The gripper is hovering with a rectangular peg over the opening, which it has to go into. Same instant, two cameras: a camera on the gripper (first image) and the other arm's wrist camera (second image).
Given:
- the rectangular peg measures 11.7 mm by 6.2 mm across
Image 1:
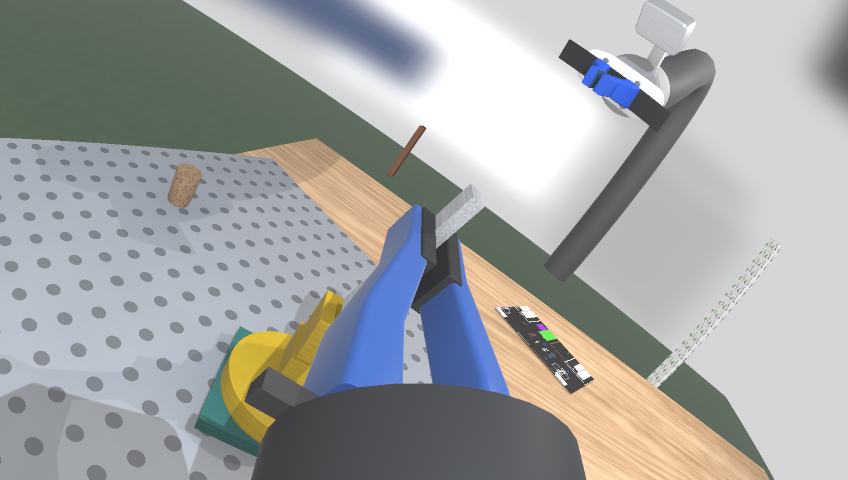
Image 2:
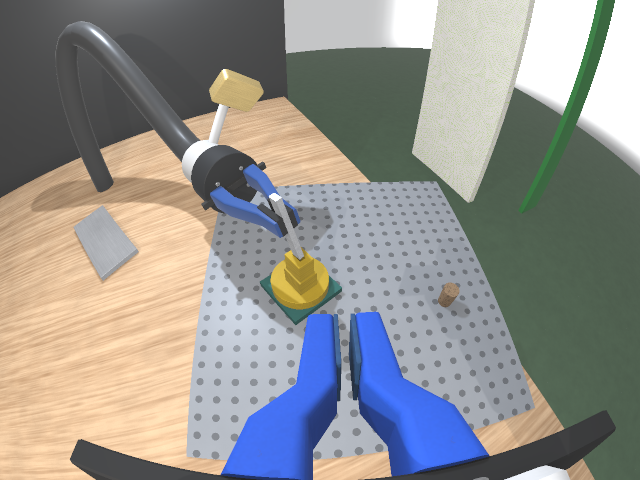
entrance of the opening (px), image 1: (343, 313)
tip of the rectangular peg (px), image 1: (347, 310)
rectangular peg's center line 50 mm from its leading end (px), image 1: (420, 245)
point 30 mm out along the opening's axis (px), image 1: (375, 266)
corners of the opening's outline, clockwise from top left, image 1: (337, 302), (351, 309), (349, 325), (334, 318)
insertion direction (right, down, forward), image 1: [-0.56, 0.76, 0.33]
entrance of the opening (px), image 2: (299, 256)
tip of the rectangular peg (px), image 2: (298, 255)
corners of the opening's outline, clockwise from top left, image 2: (292, 254), (298, 250), (305, 258), (299, 261)
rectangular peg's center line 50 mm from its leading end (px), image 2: (285, 222)
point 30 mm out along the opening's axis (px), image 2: (297, 237)
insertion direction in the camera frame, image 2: [-0.01, 0.67, 0.74]
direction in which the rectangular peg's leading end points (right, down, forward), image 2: [0.20, 0.65, 0.73]
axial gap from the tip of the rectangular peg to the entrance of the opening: 3 mm
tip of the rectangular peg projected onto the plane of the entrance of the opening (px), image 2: (298, 256)
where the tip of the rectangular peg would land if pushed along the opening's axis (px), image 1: (344, 314)
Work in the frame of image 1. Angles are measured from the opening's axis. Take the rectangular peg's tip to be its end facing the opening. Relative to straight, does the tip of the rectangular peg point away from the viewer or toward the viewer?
away
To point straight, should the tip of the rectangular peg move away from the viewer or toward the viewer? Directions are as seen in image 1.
toward
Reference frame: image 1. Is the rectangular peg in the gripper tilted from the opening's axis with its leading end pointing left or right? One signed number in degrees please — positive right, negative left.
-10.8
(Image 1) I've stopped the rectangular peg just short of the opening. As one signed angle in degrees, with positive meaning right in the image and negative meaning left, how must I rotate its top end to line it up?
-10.8°
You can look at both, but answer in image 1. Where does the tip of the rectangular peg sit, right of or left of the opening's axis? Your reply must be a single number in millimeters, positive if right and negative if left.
1
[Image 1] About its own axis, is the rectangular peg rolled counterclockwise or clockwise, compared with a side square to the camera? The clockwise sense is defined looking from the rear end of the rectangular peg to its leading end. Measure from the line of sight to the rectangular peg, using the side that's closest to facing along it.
counterclockwise
